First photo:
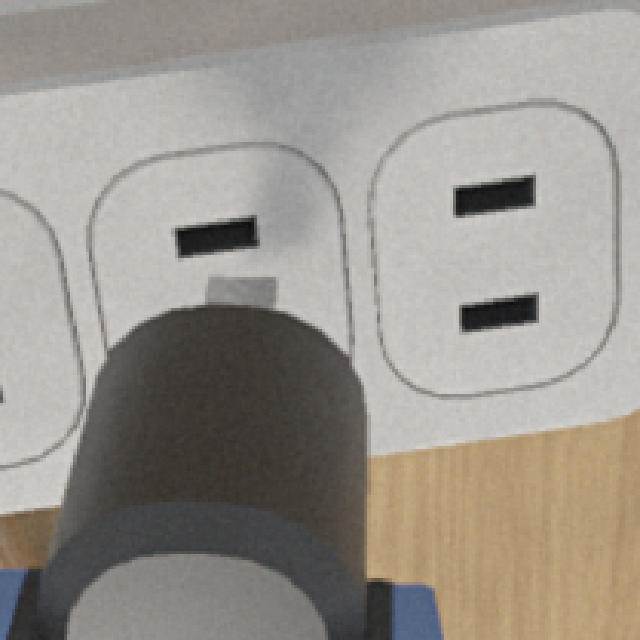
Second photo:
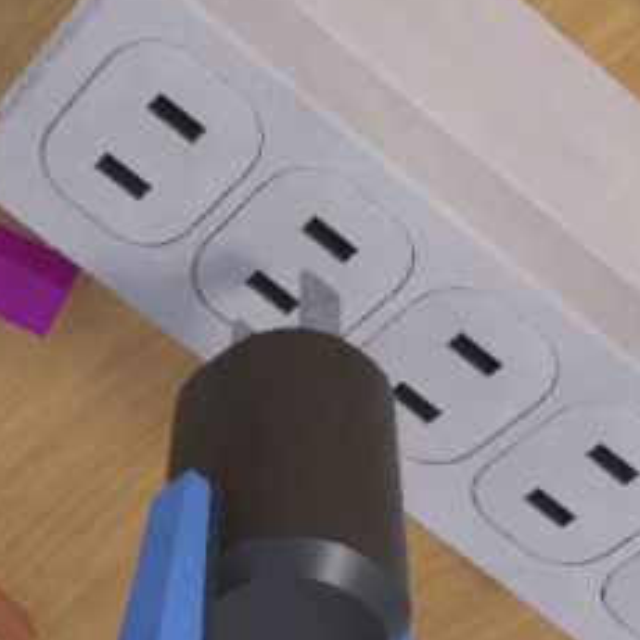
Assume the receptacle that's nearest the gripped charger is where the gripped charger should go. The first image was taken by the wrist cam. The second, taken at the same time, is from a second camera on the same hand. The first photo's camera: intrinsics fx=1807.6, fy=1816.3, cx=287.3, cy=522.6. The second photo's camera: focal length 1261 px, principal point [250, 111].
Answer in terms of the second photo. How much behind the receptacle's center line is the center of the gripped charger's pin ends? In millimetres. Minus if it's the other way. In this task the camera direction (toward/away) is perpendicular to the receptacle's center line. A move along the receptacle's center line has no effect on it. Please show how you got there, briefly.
The second photo: tip at [285, 307], receptacle at [300, 266]
The first photo: tip at [243, 343], receptacle at [224, 296]
Let g be the gap along the axis, d the offset away from the second photo's camera, and s the offset to the right in the second photo
s ≈ -0.7 mm
In the second photo it looks 5.7 mm out along the axis: 0.57 g + 0.82 d = 5.7
In the first photo it looks 4.6 mm out along the axis: 0.44 g - 0.82 d + 0.36 s = 4.6
Solving: g = 10.4 mm, d = -0.3 mm
So: -0.3
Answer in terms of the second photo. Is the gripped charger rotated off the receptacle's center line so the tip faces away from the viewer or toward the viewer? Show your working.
Tip at [285, 307]
30 mm back along its center line: [282, 483]
If it were straight, that would be at [247, 461]
The difference has a component of 15.5 px away from the viewer
At about 6.57 px/mm, that's 15.5 / 6.57 = 2.4 mm
Its tail end leans asin(2.4 / 30) = 5° that way, so its tip points toward the viewer
So: Toward
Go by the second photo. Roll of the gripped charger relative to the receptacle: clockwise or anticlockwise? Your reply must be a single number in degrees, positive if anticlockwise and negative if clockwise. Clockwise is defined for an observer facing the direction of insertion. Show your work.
Across its tip, its midline runs from [268, 294] to [301, 319]
Matched to the receptacle, that would run from [267, 295] to [303, 318]
So it's rolled about 6° clockwise
So: -6
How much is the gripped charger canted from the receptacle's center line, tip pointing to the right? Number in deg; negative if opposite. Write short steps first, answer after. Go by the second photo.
Tip at [285, 307]
30 mm back along its center line: [282, 483]
If it were straight, that would be at [247, 461]
The difference has a component of 39.4 px to the right
At about 8.8 px/mm, that's 39.4 / 8.8 = 4.5 mm
Its tail end leans asin(4.5 / 30) = 9° that way, so its tip points to the left
So: -9
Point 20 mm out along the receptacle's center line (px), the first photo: [245, 392]
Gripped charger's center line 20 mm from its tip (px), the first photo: [228, 455]
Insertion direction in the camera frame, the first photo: [-0.12, -0.53, 0.84]
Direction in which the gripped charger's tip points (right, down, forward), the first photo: [0.04, -0.55, 0.83]
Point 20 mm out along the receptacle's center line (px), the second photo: [279, 353]
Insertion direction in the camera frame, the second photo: [0.17, -0.45, 0.88]
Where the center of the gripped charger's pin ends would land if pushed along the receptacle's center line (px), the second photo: [296, 263]
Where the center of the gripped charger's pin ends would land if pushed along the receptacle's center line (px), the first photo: [232, 295]
